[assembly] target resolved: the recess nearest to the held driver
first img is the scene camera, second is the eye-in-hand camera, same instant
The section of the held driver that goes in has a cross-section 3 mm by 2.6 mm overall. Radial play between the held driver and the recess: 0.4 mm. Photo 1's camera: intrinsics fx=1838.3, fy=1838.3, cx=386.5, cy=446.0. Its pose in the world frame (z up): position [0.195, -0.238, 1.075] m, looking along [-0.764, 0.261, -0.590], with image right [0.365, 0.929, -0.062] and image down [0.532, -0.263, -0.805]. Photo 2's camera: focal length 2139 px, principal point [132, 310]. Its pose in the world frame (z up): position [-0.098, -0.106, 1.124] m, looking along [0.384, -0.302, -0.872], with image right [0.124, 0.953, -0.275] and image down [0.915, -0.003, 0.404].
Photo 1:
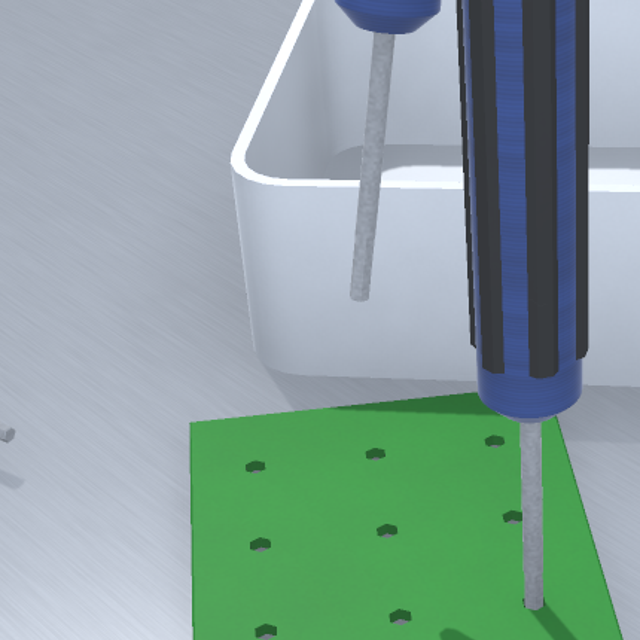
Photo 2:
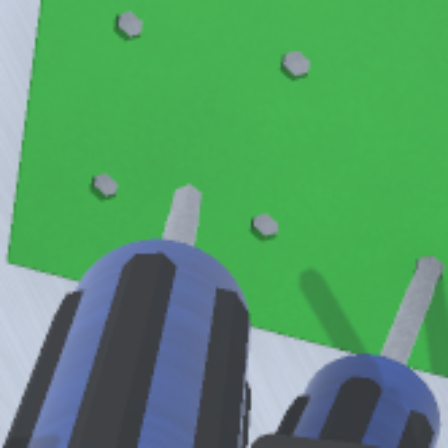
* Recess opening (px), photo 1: [387, 530]
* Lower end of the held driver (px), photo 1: [359, 298]
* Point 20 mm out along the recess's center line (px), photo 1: [379, 431]
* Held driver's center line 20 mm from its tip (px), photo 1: [371, 168]
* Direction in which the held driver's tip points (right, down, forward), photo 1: [-0.10, 0.90, 0.43]
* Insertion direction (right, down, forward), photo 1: [0.06, 0.80, 0.59]
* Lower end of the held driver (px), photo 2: [187, 198]
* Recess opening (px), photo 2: [294, 65]
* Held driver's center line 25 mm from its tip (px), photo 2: [172, 265]
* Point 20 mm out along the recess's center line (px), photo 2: [256, 121]
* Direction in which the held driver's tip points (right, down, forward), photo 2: [0.08, -0.29, 0.95]
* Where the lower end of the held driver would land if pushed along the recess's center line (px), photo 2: [283, 63]
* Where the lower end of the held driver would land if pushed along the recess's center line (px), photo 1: [378, 531]

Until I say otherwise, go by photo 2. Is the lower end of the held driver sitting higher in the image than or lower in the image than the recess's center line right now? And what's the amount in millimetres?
0 mm

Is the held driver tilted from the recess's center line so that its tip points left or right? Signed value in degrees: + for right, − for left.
-11

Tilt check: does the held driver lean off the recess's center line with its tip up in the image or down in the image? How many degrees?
Down, 8°

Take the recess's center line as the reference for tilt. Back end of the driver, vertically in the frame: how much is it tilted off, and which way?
8°, up
